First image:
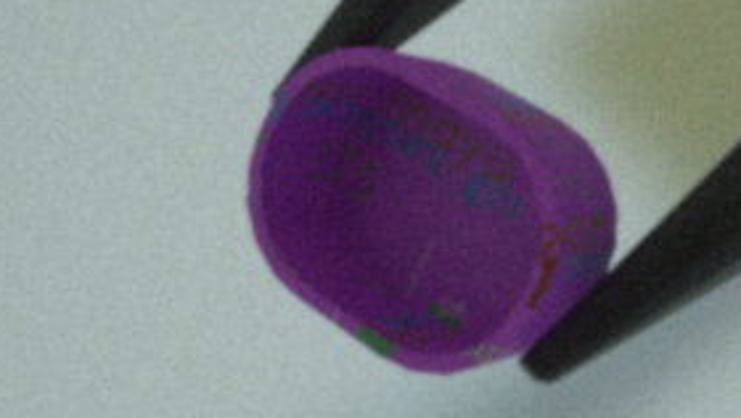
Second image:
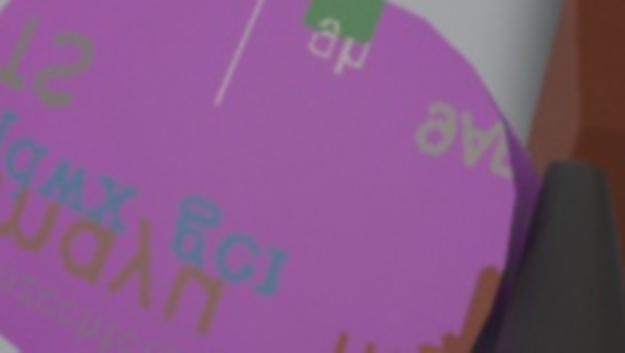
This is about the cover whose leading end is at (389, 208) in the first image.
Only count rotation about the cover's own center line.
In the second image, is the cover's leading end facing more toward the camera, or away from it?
Away
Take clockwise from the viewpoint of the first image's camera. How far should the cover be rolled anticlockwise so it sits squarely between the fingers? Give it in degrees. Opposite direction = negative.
-13
